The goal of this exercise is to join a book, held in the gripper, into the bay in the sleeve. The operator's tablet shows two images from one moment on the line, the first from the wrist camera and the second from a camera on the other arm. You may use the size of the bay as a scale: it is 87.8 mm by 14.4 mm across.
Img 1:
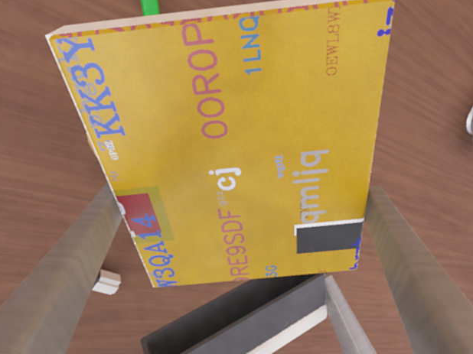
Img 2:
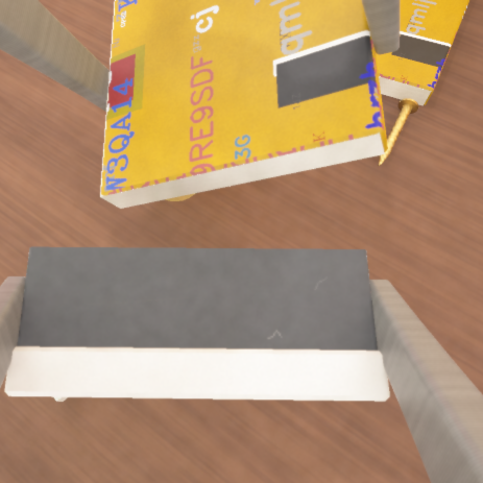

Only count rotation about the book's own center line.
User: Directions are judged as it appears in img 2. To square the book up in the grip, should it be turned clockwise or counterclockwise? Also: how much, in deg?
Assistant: 2° counterclockwise
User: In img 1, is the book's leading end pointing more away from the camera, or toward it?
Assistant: Away
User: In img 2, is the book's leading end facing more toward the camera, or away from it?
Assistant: Toward
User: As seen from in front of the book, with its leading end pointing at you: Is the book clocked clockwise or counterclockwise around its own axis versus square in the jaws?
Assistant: Clockwise
